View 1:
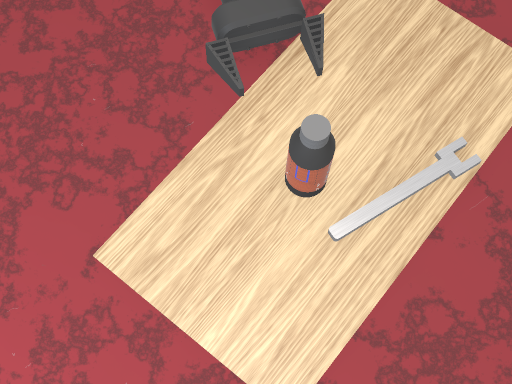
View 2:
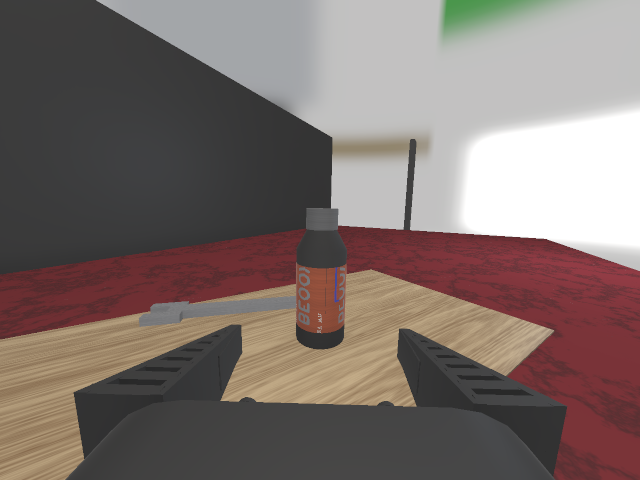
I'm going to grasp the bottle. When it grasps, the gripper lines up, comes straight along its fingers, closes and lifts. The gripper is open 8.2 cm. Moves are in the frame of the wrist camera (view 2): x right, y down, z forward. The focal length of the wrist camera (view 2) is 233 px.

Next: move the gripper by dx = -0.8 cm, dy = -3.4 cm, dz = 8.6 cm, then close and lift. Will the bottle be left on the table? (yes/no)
no
